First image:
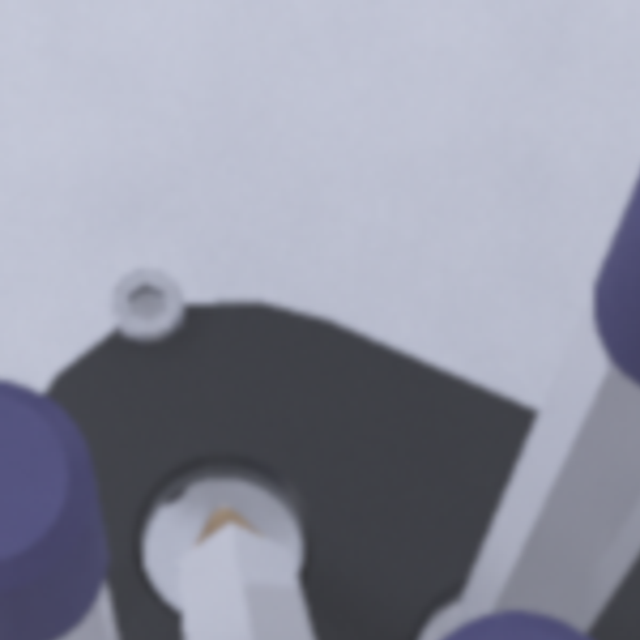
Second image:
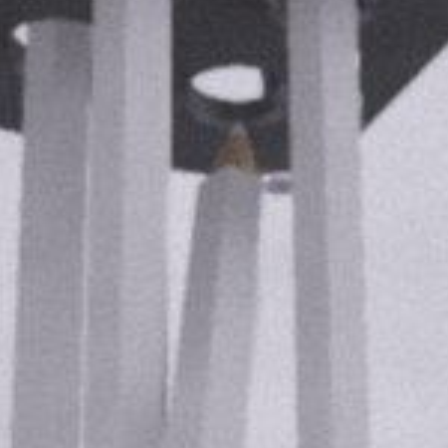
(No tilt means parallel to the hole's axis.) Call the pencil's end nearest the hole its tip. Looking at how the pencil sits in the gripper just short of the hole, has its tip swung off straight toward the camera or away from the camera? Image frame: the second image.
Its tip has swung 32.6° away from the camera.
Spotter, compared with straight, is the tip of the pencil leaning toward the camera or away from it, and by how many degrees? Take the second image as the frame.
Away from the camera, 32.6°
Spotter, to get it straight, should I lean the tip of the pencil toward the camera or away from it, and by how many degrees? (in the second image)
Toward the camera, 32.6°
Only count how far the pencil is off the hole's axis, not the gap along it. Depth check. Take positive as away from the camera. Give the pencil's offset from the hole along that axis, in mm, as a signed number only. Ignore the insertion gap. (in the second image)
+2.0
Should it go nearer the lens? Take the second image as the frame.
Yes
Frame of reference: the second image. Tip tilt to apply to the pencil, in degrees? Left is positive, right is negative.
+2.5°
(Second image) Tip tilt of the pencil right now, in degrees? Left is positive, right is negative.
-2.5°
